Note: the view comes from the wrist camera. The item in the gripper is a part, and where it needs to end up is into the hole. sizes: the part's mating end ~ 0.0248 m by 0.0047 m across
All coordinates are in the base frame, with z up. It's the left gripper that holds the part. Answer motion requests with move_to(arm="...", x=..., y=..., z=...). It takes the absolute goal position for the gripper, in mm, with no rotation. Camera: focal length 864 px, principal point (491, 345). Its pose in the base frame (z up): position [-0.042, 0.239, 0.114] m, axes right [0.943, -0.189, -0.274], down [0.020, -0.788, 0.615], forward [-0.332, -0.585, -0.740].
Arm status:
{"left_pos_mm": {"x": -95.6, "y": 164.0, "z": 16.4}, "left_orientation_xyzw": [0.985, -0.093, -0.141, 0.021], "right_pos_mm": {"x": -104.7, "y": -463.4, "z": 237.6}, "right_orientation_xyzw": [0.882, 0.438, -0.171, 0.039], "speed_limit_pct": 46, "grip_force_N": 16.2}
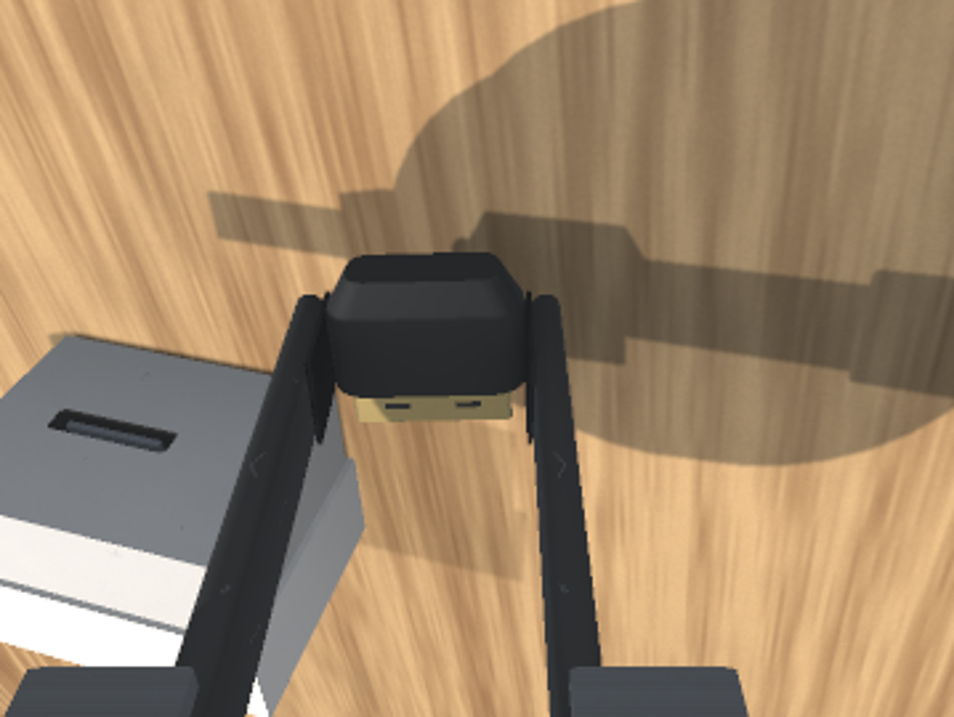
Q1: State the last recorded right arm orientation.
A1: [0.882, 0.438, -0.171, 0.039]
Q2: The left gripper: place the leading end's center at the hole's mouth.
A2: move_to(arm="left", x=-161.8, y=158.3, z=19.7)
